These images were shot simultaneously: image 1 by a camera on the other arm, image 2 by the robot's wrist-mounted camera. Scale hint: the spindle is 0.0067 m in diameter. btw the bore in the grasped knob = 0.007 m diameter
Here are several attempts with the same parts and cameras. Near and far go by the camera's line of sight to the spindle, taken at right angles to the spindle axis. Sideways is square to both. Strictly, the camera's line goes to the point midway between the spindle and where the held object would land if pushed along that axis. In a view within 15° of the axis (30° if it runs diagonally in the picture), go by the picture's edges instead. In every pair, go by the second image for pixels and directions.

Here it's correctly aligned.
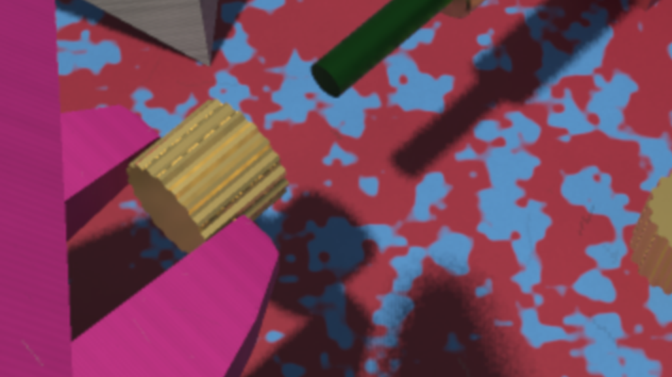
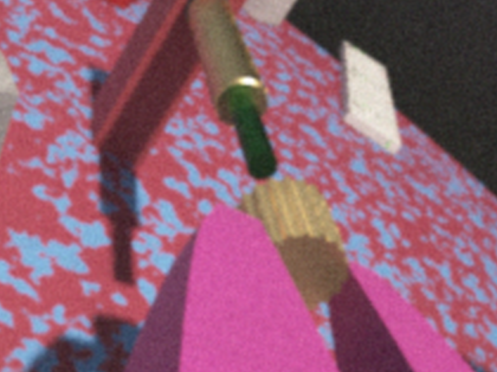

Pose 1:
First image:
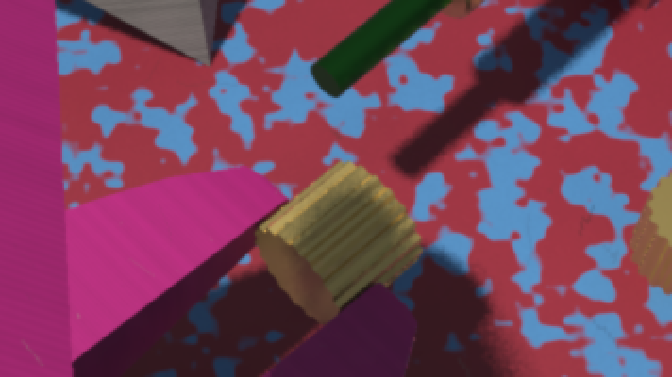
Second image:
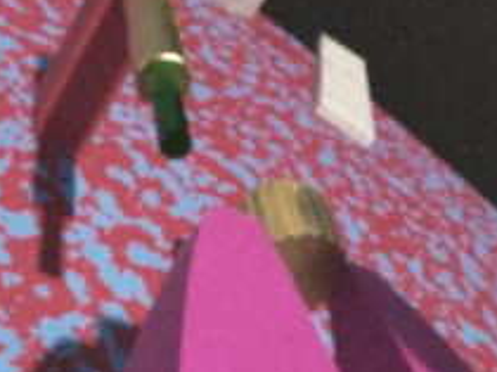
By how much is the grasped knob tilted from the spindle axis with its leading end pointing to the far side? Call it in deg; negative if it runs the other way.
1
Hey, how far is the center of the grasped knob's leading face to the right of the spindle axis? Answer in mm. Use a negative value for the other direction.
15.9
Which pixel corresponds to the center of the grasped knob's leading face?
[281, 218]
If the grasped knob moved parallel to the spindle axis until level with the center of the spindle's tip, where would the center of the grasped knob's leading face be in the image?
[270, 185]
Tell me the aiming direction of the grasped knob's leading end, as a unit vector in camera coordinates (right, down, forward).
[0.02, -0.61, 0.79]

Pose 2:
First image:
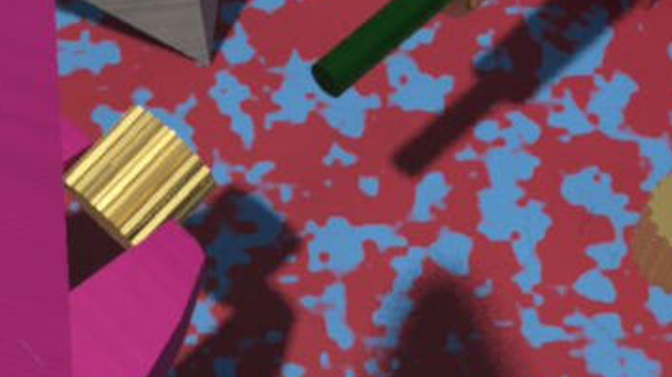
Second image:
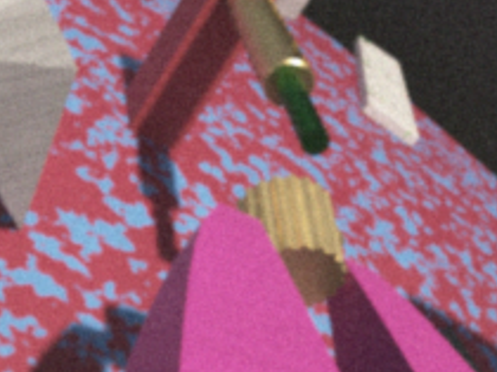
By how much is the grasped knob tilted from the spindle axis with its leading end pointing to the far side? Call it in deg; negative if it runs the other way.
-8
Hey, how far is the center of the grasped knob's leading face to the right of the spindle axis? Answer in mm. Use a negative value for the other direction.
-11.2
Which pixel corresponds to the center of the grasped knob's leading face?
[282, 210]
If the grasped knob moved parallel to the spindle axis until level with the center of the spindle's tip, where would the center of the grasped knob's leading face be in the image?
[260, 145]
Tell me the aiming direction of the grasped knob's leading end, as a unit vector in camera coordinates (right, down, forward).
[0.03, -0.76, 0.65]

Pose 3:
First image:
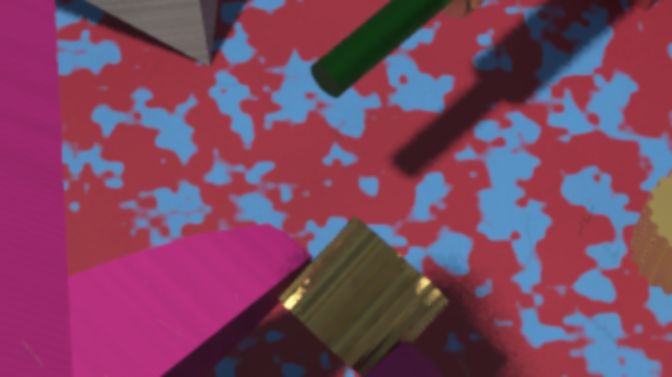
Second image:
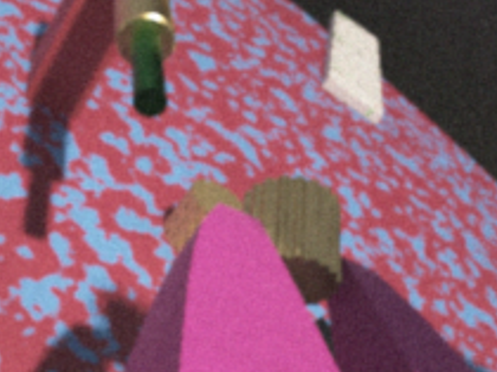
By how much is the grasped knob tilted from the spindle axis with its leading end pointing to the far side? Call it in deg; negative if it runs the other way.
-15
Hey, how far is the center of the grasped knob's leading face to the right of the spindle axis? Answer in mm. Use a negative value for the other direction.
22.4
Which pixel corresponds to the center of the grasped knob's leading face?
[291, 206]
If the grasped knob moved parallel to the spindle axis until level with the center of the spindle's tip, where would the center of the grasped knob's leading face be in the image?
[279, 163]
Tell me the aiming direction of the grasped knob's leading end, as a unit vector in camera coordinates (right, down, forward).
[0.17, -0.83, 0.53]

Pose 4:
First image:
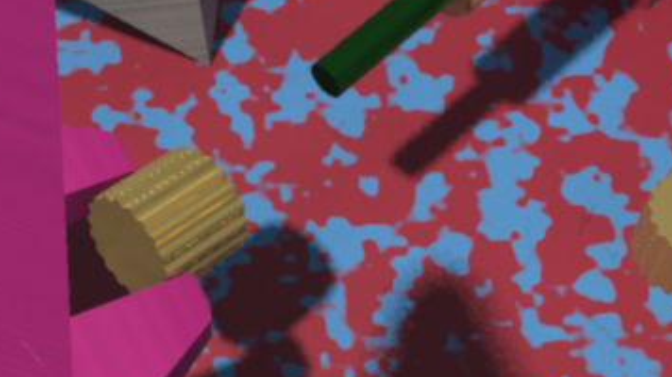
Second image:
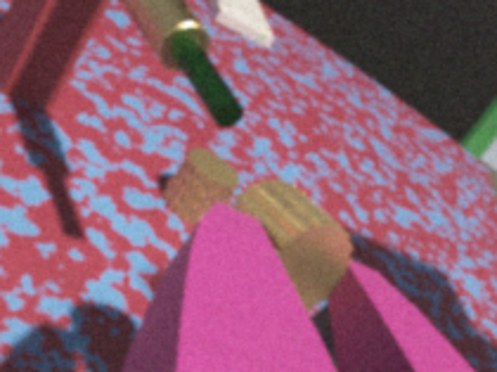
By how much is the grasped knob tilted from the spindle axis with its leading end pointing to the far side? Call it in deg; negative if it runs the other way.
8
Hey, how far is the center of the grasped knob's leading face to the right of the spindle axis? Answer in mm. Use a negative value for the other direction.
-5.7
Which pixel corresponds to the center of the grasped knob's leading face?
[261, 222]
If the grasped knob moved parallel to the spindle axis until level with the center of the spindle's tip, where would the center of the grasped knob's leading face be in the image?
[212, 139]
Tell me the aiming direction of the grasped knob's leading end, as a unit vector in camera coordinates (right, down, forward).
[-0.34, -0.51, 0.79]
